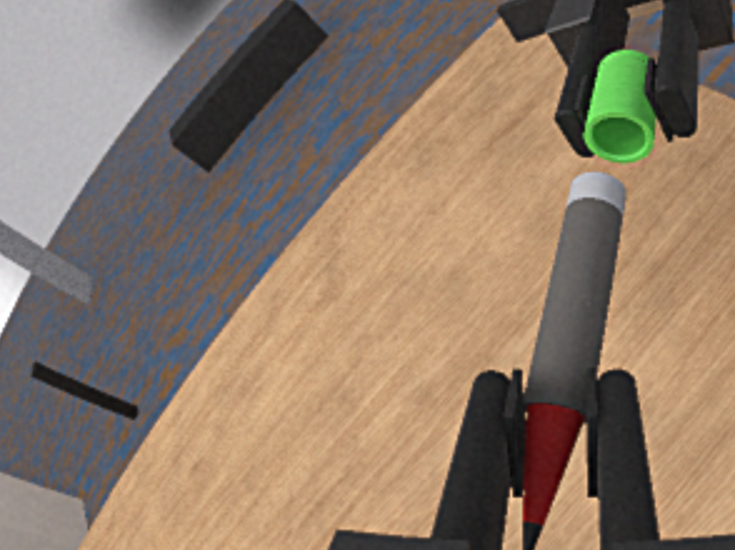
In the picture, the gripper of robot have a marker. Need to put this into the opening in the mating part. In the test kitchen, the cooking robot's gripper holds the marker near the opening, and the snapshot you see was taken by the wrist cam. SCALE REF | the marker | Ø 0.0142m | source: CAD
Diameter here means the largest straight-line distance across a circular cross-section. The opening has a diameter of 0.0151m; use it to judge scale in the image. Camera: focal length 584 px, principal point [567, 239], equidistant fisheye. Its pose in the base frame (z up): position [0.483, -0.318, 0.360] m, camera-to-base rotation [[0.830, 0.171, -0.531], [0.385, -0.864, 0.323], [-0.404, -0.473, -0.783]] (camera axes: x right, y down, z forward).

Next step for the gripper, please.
Shift the marker 2.8 mm to the right and 1.1 mm further from the camera. Then slide it straight in.

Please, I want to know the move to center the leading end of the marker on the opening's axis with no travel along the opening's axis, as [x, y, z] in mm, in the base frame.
[2.0, 0.3, -2.3]

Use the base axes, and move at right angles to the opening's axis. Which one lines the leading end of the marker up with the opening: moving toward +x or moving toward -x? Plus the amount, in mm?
2.0 mm +x

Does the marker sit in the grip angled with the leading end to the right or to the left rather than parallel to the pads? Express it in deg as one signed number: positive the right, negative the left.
10

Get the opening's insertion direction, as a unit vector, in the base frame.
[-0.30, 0.95, -0.14]

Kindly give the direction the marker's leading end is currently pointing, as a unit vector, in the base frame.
[-0.28, 0.95, -0.11]
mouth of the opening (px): [618, 138]
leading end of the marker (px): [599, 187]
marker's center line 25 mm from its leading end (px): [583, 271]
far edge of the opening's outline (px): [615, 157]
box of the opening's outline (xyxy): [592, 118, 645, 157]
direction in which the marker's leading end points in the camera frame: [0.18, -0.82, 0.55]
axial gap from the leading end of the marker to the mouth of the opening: 19.8 mm
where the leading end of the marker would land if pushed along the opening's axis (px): [609, 134]
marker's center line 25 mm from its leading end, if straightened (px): [583, 269]
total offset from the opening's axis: 3.0 mm
